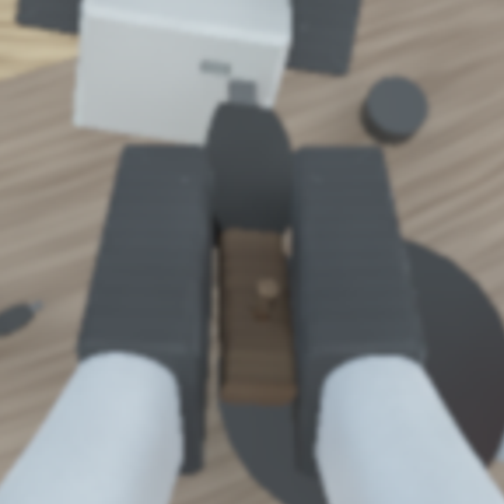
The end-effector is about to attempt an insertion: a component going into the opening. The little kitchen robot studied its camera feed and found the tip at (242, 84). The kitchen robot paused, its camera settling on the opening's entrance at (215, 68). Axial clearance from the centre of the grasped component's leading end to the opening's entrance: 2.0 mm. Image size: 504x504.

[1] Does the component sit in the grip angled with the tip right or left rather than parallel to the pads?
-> left
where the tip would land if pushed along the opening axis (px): (242, 74)
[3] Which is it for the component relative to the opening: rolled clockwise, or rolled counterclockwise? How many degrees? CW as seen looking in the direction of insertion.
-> Can't tell exactly from this view: probably between 13° clockwise and 25° counterclockwise. A closer look or another angle would help.
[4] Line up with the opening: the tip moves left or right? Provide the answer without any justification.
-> left
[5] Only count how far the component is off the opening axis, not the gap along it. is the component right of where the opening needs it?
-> yes
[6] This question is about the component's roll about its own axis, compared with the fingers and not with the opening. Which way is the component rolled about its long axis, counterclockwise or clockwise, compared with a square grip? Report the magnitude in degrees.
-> Hard to tell from this view: somewhere between 25° clockwise and 13° counterclockwise. A closer look or another angle would help.
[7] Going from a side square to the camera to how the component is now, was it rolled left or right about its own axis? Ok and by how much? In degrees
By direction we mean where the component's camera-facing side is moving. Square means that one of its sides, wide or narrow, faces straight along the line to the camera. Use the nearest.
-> Can't tell exactly from this view: somewhere between 20° left and 18° right. A closer look or another angle would help.
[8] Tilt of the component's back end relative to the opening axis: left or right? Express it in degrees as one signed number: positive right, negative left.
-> 3
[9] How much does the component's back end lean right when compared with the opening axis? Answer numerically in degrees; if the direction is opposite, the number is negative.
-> 3
